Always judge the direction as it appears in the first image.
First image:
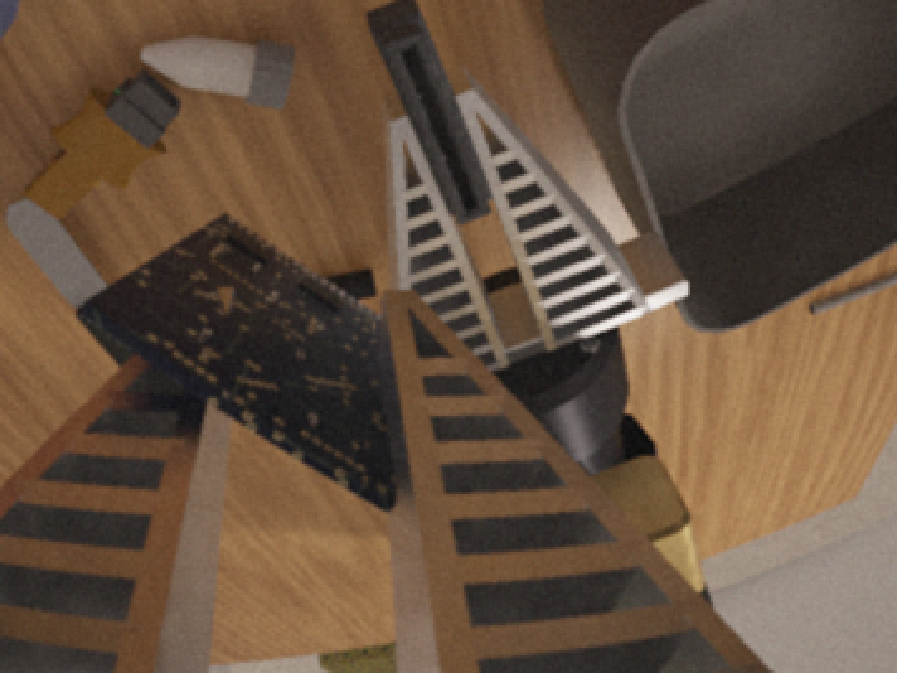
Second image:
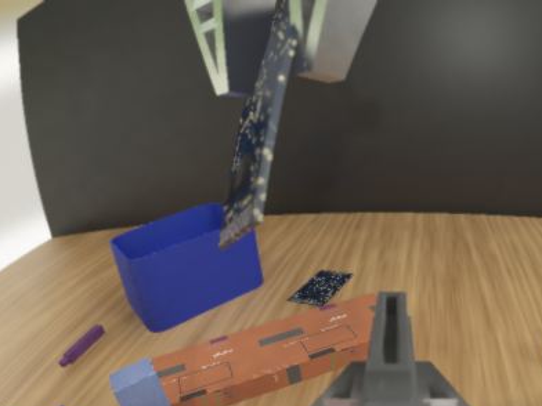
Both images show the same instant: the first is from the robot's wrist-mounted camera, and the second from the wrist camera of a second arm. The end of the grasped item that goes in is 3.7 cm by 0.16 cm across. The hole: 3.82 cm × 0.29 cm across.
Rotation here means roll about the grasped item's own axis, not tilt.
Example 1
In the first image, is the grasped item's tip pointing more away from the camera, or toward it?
Away
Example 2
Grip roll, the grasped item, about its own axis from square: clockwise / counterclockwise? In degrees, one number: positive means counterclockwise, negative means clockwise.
-32.6
